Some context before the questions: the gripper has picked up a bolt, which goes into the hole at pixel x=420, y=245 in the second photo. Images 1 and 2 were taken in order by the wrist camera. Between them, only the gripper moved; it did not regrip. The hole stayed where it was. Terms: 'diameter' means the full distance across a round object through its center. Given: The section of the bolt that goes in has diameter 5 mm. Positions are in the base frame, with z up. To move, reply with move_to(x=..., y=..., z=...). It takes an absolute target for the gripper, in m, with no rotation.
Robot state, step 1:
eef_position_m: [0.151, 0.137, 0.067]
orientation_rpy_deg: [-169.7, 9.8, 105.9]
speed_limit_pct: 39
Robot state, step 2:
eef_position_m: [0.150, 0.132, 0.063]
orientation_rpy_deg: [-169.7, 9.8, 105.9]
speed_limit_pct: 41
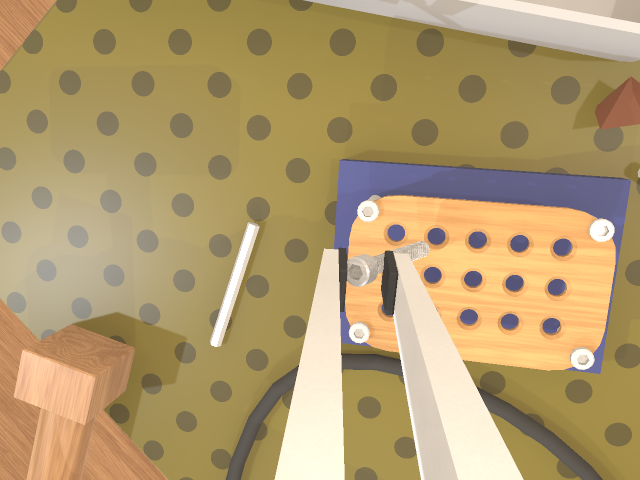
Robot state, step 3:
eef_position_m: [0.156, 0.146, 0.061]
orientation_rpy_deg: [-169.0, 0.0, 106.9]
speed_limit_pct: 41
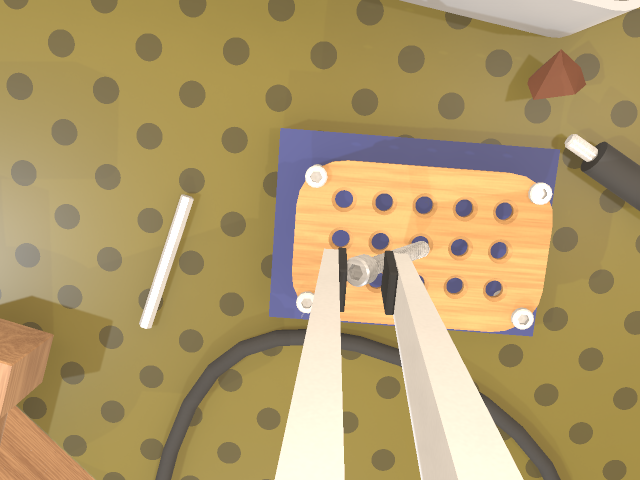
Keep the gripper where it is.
move_to(x=0.156, y=0.146, z=0.061)

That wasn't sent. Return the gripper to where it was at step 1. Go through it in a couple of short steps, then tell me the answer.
Now at [0.156, 0.146, 0.061]
Move by [-0.005, -0.009, 0.006]
x: 0.156 - 0.005 = 0.151
y: 0.146 - 0.009 = 0.137
z: 0.061 + 0.006 = 0.067
Answer: move_to(x=0.151, y=0.137, z=0.067)
